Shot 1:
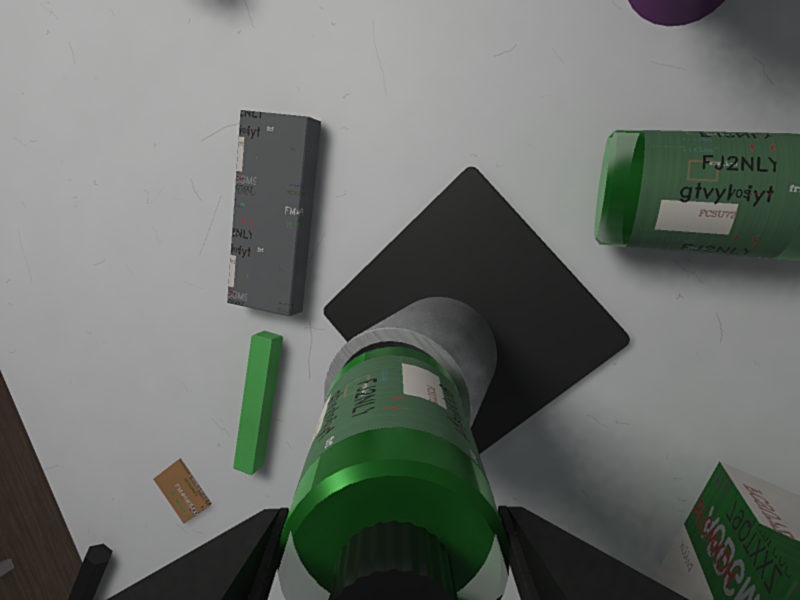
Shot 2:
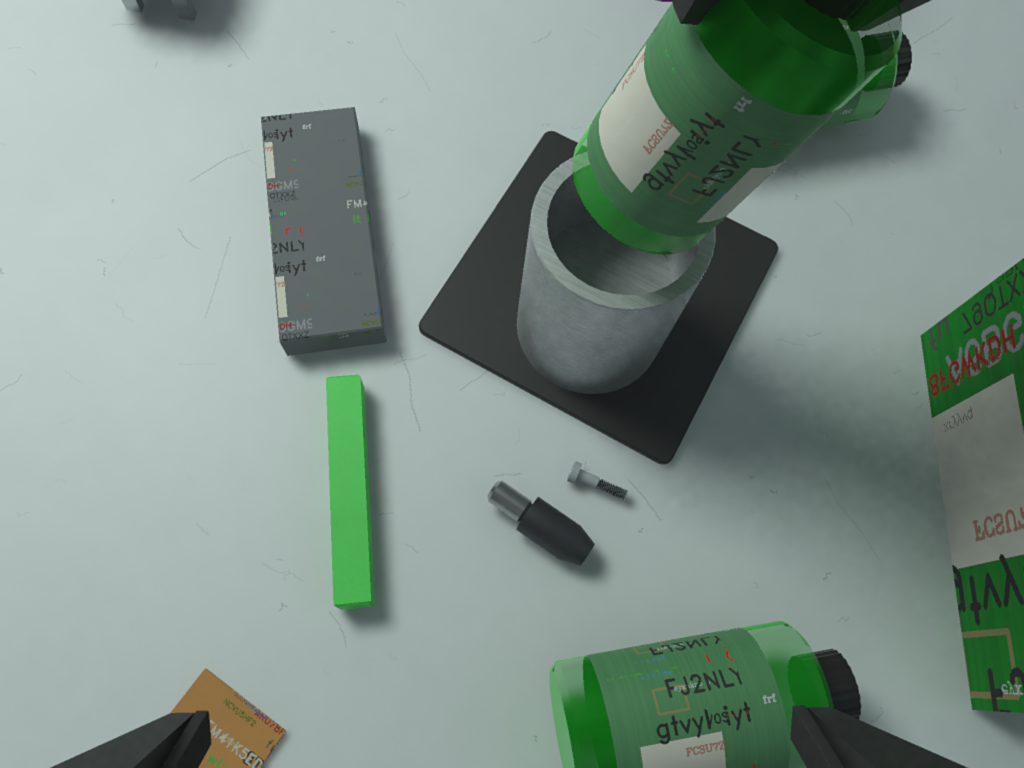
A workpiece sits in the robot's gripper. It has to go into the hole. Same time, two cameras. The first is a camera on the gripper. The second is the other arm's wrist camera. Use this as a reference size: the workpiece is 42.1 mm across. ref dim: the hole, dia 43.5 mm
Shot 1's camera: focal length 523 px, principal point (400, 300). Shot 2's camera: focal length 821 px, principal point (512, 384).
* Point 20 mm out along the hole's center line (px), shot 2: (637, 185)
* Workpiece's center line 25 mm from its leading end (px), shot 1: (393, 447)
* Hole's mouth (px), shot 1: (394, 403)

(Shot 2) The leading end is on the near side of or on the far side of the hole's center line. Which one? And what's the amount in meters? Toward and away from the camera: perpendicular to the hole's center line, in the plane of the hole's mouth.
Far side, 0.0044 m

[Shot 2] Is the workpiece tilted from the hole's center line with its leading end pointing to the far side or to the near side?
Near side

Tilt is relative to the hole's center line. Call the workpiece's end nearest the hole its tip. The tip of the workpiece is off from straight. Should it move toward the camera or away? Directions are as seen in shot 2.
away
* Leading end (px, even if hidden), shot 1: (393, 409)

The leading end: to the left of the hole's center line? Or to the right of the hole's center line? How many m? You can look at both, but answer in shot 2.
Right, 0.0012 m
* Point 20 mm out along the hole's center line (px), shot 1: (374, 426)
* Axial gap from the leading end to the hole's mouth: 0.0123 m
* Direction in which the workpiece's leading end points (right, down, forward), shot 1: [-0.01, -0.19, 0.98]
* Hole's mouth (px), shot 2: (623, 225)
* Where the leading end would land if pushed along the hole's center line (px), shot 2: (632, 214)
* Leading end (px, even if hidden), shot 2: (640, 189)
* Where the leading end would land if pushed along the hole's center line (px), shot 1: (404, 397)
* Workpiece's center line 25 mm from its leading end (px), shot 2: (690, 131)

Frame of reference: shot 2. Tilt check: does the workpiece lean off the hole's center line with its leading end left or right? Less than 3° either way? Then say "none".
Left

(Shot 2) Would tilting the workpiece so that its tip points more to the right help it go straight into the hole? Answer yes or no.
yes

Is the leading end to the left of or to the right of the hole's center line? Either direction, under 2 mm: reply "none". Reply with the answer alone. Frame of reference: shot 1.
Right

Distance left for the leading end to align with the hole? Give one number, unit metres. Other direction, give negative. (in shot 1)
0.0035
